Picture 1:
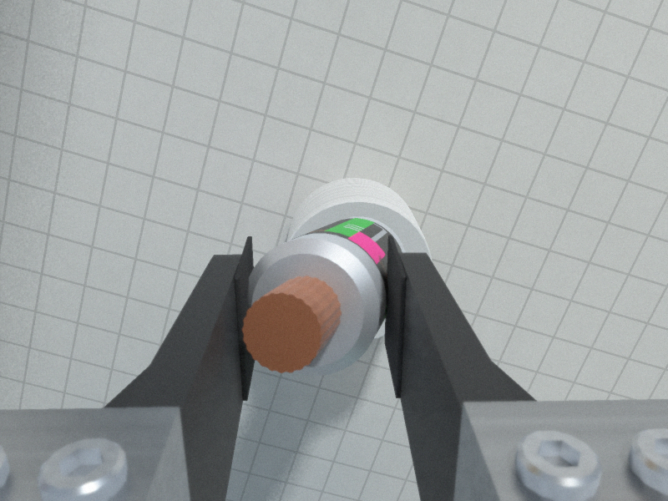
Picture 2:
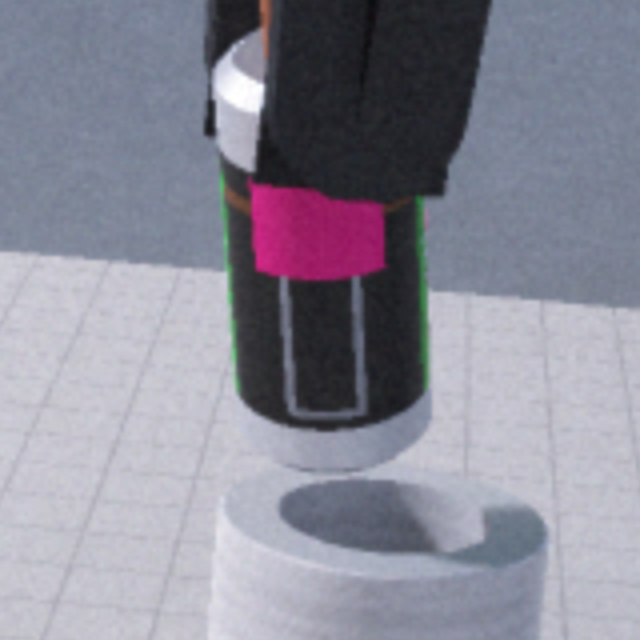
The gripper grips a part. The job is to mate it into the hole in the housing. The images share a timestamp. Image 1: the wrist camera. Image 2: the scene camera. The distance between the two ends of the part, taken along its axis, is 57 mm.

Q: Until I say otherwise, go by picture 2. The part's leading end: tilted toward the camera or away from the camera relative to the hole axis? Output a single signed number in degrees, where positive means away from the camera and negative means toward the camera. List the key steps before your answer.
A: If it were straight, the part would be seen about 72° from end-on
It's seen about 57° from end-on
Its back end leans 72 - 57 = 15° toward the camera, so its leading end points away from the camera
Final answer: 15
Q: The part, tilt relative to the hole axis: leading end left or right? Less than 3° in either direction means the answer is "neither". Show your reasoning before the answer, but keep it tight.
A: Leading end at [335, 430]
20 mm back along its center line: [326, 270]
If it were straight, that would be at [350, 251]
The difference has a component of 21.3 px left
At about 9.46 px/mm, that's 21.3 / 9.46 = 2.3 mm
Its back end leans asin(2.3 / 20) = 7° that way, so its leading end points right
Final answer: right
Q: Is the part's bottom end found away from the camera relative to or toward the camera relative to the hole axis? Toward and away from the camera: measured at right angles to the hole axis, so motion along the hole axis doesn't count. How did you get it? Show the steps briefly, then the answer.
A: Picture 2: leading end at [335, 430], hole at [384, 515]
Picture 1: leading end at [360, 263], hole at [357, 274]
Let g be the gap along the axis, d the offset away from picture 2's camera, and s the offset to the right in picture 2
s ≈ -6.1 mm
In picture 2 it looks 8.6 mm out along the axis: 0.94 g + 0.34 d = 8.6
In picture 1 it looks 1.0 mm across the axis (right is positive): 0.92 d - 0.4 s = 1.0
Solving: g = 9.7 mm, d = -1.6 mm
Final answer: toward
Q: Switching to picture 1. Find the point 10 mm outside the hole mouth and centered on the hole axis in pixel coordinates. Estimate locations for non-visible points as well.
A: [359, 290]
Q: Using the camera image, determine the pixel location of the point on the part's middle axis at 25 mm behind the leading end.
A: [336, 284]
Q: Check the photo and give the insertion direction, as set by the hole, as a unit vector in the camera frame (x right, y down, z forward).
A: [-0.01, -0.32, 0.95]
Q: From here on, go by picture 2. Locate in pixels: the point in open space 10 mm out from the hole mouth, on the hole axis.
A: [392, 428]
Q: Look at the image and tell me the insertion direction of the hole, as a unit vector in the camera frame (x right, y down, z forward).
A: [-0.08, 0.98, 0.20]
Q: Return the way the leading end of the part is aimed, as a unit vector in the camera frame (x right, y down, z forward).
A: [0.05, 0.89, 0.45]
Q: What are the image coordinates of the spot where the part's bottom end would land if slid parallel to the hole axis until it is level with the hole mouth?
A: [328, 515]
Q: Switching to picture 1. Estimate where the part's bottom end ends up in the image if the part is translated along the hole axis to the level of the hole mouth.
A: [358, 249]
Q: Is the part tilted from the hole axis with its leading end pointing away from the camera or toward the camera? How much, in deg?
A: 12° away
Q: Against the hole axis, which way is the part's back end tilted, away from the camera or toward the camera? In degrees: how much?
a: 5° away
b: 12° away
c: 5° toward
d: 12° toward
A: d
